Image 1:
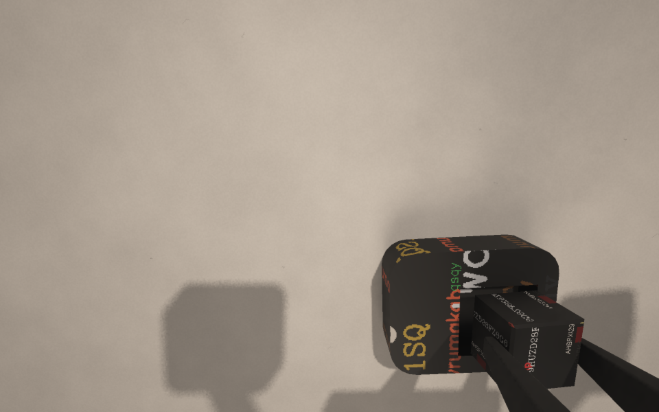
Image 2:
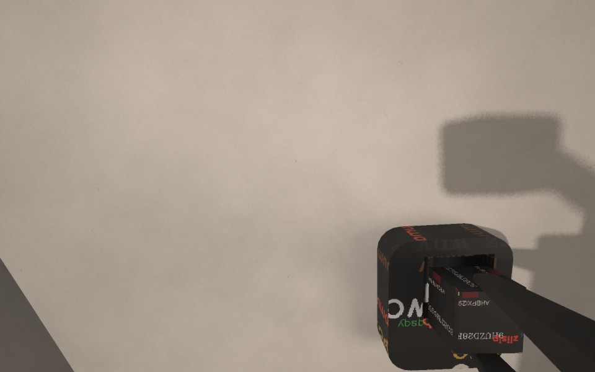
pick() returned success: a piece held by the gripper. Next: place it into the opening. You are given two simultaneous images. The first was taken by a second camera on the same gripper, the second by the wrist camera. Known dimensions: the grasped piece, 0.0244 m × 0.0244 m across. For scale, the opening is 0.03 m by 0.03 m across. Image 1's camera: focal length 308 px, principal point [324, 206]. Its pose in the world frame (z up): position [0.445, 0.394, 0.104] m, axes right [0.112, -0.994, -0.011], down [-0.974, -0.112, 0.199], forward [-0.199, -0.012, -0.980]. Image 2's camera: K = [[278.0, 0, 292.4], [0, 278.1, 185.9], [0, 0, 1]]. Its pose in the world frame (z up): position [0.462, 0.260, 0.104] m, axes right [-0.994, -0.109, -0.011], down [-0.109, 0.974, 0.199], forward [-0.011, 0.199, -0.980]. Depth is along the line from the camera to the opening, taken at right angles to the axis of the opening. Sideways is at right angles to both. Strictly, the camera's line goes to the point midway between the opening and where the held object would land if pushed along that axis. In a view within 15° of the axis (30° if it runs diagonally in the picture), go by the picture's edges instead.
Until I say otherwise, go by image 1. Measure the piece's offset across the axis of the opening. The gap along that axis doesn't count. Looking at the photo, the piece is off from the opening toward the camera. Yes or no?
Yes
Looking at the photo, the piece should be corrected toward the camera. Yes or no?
No
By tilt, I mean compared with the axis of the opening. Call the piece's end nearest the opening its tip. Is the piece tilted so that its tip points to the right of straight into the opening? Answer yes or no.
no
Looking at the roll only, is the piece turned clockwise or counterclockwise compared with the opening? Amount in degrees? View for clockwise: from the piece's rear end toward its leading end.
2° clockwise
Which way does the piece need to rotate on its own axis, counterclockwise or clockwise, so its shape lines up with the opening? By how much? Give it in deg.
2° counterclockwise
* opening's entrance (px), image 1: [496, 321]
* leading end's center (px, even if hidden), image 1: [501, 321]
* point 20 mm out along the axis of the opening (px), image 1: [529, 354]
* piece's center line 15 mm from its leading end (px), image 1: [531, 345]
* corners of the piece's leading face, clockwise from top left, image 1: [475, 295], [532, 291], [526, 344], [471, 349]
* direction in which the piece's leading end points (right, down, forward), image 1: [-0.10, -0.19, 0.98]
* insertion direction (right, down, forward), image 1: [0.01, -0.20, 0.98]
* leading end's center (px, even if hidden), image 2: [456, 293]
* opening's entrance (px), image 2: [457, 287]
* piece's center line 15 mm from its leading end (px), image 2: [479, 312]
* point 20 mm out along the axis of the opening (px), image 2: [488, 316]
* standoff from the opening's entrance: 4 mm
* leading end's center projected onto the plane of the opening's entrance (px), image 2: [451, 288]
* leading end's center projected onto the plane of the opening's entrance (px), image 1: [496, 315]
